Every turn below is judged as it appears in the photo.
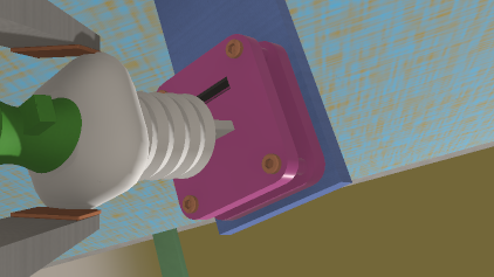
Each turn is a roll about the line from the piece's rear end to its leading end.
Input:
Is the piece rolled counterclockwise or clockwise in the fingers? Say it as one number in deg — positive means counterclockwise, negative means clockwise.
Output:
22.9

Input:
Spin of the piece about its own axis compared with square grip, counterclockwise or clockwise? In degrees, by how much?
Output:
22.9° counterclockwise
